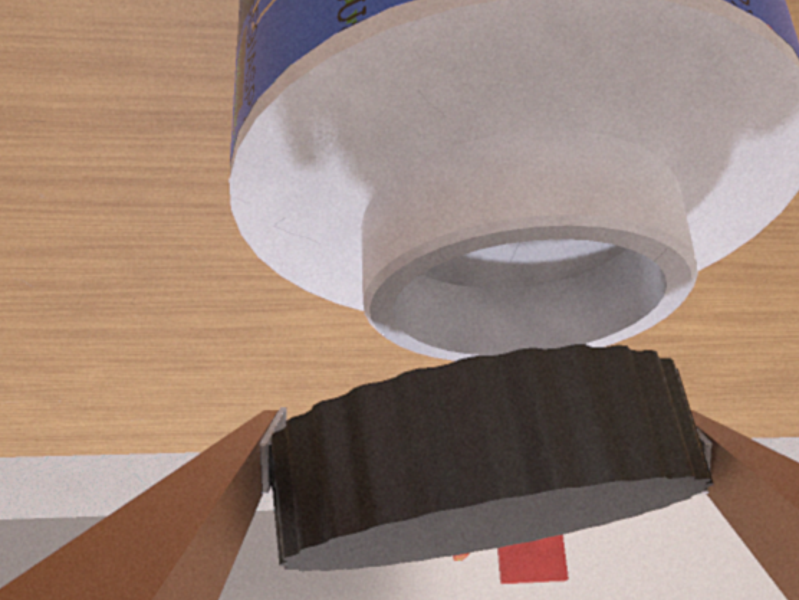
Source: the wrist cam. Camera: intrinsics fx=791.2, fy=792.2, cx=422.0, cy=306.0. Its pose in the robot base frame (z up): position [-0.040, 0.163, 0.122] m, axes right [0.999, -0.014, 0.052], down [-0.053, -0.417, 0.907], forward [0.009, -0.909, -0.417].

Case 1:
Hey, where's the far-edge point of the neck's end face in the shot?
(528, 361)
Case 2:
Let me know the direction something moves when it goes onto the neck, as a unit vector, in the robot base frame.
[0.00, 0.00, -1.00]
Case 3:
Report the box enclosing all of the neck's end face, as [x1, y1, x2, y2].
[370, 226, 691, 362]
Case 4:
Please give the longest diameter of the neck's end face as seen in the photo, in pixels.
323 px
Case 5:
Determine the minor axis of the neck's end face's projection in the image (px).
132 px
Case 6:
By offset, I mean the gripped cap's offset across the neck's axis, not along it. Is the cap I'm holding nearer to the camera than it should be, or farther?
It's nearer than it should be.
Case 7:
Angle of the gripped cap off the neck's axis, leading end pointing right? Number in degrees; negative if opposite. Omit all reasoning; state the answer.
-6
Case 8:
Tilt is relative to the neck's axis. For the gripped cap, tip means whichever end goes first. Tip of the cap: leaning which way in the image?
Left
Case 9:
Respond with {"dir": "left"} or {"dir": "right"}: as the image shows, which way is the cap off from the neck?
{"dir": "left"}
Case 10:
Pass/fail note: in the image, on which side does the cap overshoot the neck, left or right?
Left
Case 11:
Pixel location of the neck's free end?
(527, 306)
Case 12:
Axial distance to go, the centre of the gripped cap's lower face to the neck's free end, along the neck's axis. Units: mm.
18 mm
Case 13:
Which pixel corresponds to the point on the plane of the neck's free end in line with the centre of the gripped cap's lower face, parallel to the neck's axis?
(464, 304)
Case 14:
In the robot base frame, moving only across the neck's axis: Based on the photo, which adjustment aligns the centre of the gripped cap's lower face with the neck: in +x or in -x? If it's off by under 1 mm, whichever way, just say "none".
+x
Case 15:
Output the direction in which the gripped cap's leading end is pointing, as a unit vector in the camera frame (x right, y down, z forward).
[-0.17, -0.91, 0.38]
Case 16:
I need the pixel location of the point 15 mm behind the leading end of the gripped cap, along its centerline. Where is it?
(494, 527)
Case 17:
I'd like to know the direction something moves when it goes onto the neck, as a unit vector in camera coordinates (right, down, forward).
[-0.05, -0.91, 0.42]
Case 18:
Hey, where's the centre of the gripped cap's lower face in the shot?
(473, 420)
